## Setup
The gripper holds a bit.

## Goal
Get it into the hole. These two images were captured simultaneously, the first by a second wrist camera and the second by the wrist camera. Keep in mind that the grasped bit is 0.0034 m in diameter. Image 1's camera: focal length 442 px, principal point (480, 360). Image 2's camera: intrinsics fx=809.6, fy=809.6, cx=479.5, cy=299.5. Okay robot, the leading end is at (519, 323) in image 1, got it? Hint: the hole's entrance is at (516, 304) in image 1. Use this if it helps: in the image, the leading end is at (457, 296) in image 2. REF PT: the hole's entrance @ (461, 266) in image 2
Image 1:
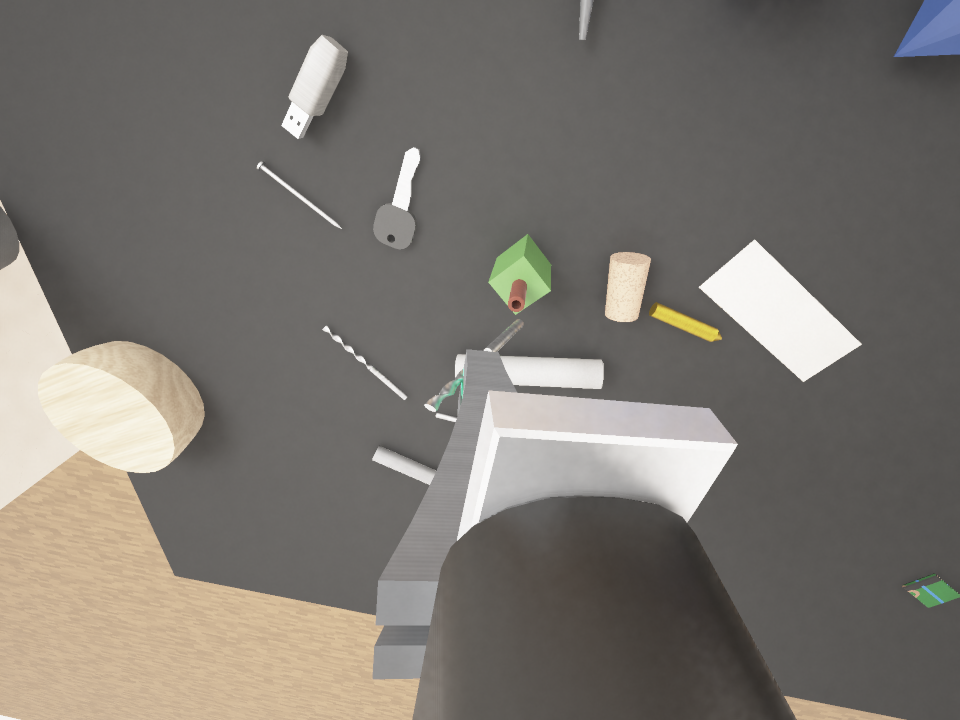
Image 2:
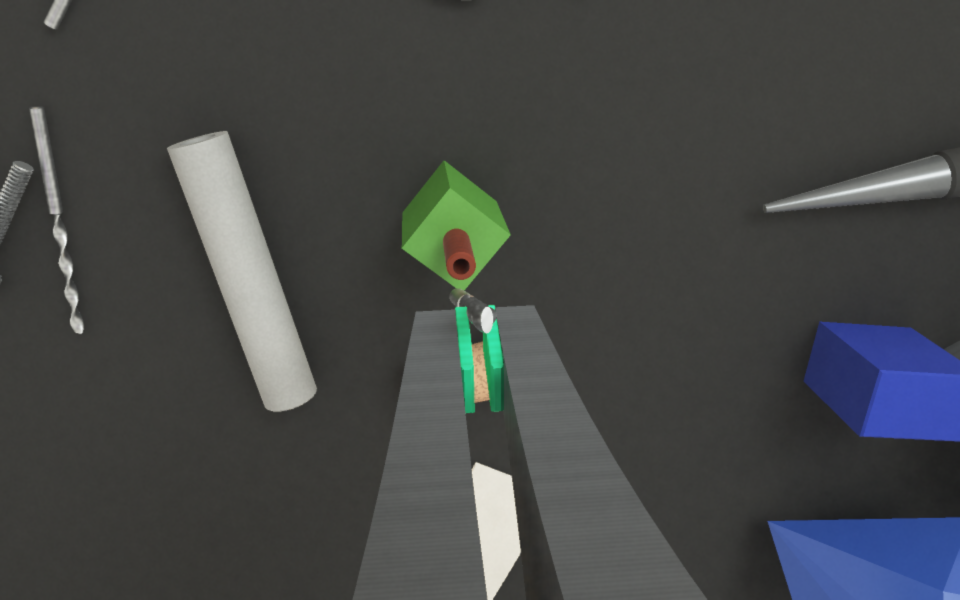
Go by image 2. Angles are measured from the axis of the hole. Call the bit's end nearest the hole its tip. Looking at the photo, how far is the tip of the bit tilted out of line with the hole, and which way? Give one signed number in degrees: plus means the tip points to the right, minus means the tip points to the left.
-3°
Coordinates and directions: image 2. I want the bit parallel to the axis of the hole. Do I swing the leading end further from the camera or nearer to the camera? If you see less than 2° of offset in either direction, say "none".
Nearer
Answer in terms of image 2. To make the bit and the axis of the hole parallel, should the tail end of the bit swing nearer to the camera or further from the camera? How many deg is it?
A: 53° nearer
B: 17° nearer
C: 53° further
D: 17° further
D
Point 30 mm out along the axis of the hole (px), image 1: (509, 342)
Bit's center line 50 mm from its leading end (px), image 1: (452, 386)
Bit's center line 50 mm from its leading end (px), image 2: (479, 313)
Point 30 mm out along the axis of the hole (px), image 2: (471, 318)
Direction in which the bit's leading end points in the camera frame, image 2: [-0.09, -0.05, 0.99]
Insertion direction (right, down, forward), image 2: [-0.08, -0.36, 0.93]
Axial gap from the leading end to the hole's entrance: 11.7 mm
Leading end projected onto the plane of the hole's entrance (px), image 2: (454, 277)
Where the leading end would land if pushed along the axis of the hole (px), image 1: (521, 309)
